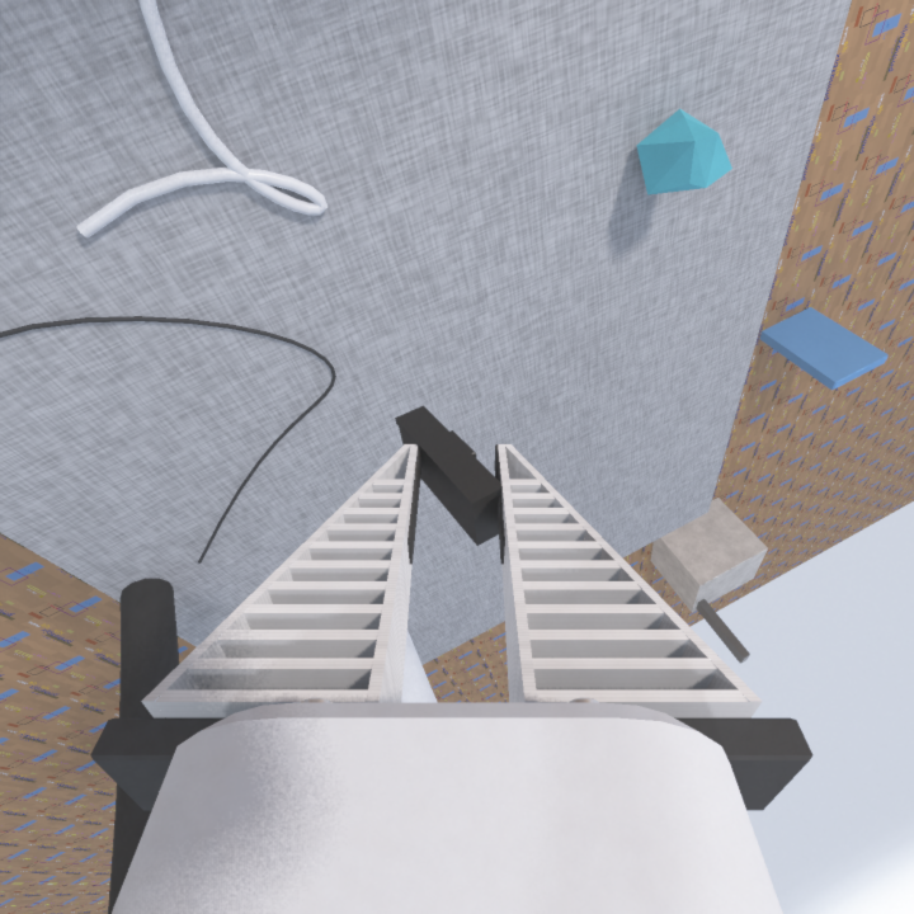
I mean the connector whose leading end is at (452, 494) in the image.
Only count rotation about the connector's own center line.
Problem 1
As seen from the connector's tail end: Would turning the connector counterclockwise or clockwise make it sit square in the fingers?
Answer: clockwise

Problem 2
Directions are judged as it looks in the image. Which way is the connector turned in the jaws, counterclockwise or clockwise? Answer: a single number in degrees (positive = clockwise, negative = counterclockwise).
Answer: -31

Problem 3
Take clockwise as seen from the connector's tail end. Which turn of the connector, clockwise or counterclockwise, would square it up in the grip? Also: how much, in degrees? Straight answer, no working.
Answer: clockwise, 31°
